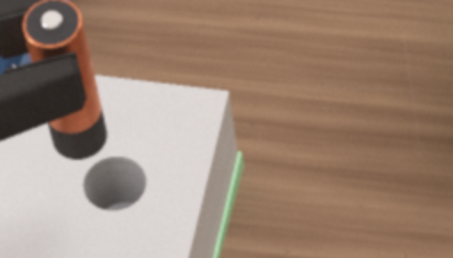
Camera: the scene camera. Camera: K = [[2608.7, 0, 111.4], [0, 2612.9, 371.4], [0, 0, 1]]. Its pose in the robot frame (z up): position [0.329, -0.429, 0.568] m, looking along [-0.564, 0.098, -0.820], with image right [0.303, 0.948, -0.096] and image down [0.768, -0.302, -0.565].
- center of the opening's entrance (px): [114, 183]
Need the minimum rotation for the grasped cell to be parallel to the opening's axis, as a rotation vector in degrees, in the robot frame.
[0, 0, 0]
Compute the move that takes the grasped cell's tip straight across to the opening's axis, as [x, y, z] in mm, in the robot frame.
[0.6, 6.0, 0.3]
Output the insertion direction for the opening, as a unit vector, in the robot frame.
[-0.10, 0.06, -0.99]
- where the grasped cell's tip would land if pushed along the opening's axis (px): [92, 189]
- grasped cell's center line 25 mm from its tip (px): [66, 81]
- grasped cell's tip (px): [79, 137]
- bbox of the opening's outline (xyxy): [83, 156, 146, 210]
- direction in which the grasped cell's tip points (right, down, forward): [0.12, 0.47, 0.88]
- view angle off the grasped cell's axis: 34°
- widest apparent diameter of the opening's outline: 64 px
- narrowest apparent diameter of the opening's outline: 54 px
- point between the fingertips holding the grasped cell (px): [74, 46]
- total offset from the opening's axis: 6.0 mm
